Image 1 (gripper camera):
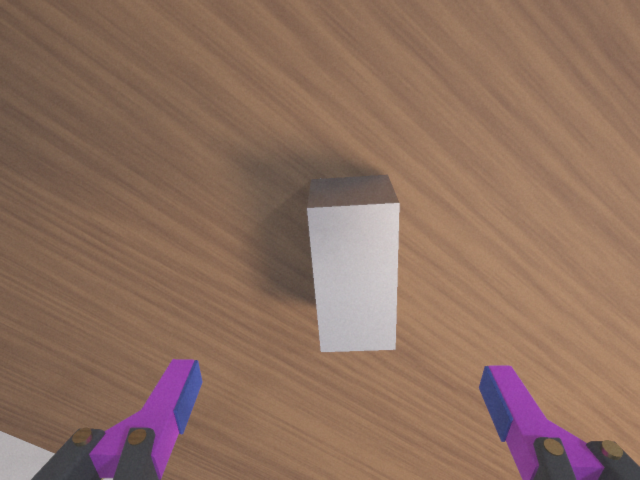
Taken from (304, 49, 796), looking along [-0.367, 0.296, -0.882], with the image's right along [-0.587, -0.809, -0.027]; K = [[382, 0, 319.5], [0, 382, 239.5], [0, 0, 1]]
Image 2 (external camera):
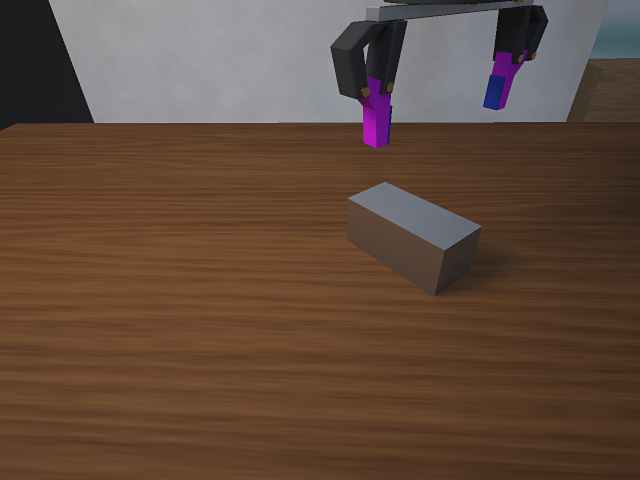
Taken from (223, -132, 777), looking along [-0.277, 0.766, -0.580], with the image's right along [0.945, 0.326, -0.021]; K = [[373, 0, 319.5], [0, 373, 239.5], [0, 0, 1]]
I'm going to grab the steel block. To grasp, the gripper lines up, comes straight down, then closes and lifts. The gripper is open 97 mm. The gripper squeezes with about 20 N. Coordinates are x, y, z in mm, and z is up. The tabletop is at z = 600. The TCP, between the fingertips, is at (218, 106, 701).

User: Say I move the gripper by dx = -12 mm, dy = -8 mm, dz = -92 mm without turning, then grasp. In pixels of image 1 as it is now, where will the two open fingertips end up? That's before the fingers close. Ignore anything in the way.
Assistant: (273, 252) and (446, 254)

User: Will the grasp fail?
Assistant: No

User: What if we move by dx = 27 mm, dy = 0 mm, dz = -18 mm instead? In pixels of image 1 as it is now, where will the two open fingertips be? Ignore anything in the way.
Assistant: (164, 288) and (431, 292)

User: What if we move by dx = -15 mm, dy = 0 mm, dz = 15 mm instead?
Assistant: (218, 432) and (517, 440)
